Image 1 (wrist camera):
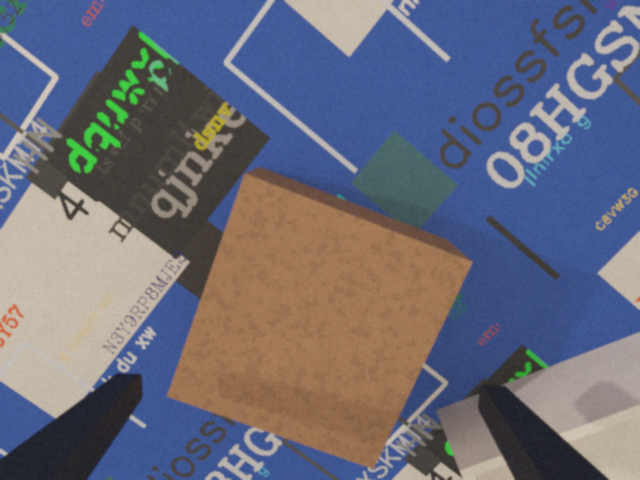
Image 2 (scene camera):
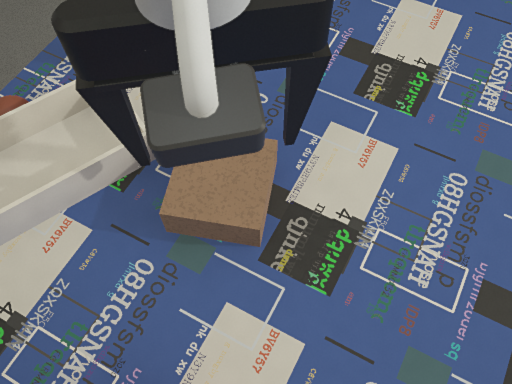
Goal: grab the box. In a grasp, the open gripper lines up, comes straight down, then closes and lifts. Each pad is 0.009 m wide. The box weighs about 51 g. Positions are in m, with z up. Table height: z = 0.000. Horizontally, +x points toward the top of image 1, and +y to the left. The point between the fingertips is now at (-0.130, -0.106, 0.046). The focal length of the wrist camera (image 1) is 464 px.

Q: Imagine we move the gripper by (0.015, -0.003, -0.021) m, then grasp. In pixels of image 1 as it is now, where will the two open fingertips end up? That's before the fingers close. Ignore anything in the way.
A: (169, 315) and (470, 324)

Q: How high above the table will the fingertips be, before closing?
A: 0.025 m

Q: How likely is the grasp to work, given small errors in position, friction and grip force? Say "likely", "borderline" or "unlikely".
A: likely

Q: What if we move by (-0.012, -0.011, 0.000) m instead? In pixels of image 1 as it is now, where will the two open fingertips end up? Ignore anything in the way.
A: (178, 419) and (510, 430)

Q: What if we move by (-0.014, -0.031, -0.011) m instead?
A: (247, 406) and (557, 416)
